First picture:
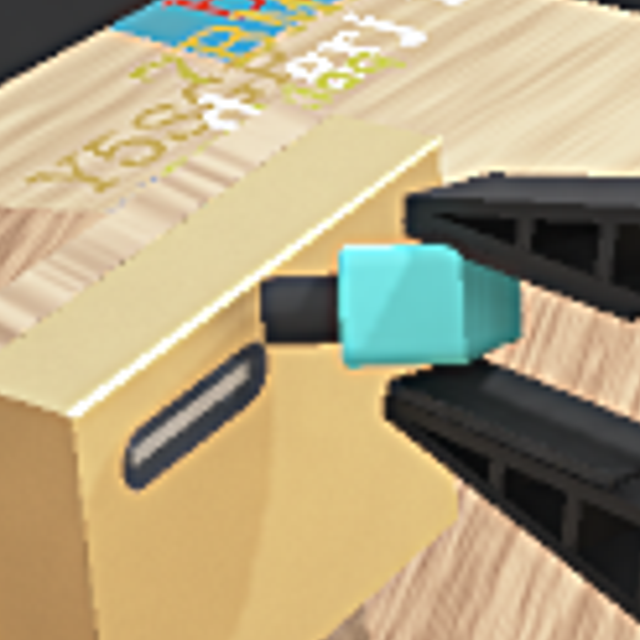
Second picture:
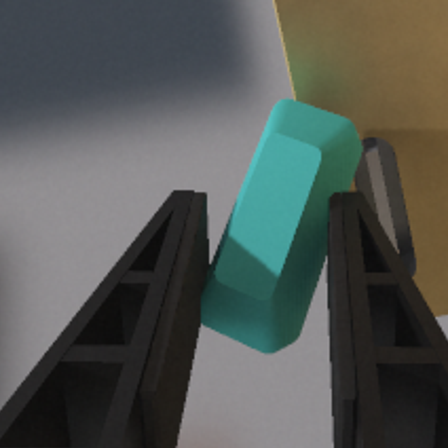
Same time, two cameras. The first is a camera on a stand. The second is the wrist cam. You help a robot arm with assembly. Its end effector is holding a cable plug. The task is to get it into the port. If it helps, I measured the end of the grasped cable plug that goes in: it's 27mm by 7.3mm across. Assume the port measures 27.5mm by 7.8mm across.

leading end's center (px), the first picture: (270, 312)
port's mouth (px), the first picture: (196, 414)
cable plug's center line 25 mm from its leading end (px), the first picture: (504, 302)
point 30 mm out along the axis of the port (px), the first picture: (427, 486)
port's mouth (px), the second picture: (383, 212)
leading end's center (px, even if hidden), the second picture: (302, 228)
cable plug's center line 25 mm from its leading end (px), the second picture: (272, 214)
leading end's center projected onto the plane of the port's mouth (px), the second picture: (304, 204)
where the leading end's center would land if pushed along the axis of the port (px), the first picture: (208, 295)
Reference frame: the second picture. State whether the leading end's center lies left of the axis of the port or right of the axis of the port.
left
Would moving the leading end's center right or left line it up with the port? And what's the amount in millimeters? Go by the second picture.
right, 13.7 mm
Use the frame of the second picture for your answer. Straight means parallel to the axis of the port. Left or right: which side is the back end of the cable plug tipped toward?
Left
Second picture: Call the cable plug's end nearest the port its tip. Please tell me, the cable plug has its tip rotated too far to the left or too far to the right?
Too far to the right.
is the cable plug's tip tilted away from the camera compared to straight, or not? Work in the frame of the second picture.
yes
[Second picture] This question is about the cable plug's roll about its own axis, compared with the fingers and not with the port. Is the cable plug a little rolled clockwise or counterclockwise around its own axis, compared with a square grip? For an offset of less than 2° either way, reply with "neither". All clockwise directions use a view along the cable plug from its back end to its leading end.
clockwise
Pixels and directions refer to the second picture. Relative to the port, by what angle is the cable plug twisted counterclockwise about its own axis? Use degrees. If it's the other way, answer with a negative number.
-30
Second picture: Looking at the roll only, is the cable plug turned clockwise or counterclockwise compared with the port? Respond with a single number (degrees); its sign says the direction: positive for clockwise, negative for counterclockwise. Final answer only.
30
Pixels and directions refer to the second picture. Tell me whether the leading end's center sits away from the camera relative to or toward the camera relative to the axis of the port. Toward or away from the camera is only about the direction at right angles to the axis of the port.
toward
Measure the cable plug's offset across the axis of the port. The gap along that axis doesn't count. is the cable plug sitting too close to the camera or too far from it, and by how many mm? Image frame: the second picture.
too close to the camera, 1.9 mm
